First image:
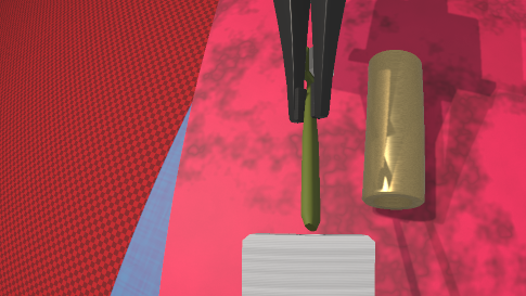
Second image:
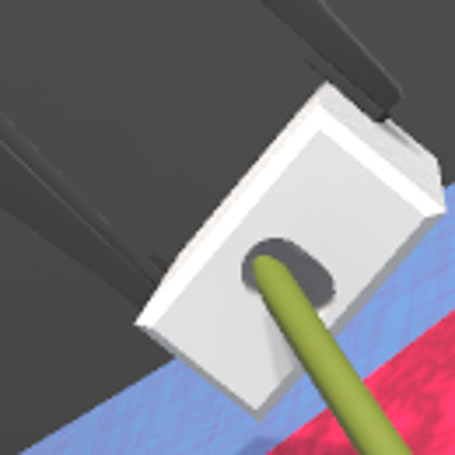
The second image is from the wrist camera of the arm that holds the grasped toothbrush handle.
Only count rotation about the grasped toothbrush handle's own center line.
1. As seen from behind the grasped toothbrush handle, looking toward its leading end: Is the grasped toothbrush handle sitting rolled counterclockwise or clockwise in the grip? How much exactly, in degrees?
9° counterclockwise

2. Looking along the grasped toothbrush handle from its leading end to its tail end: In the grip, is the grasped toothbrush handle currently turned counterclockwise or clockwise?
Clockwise
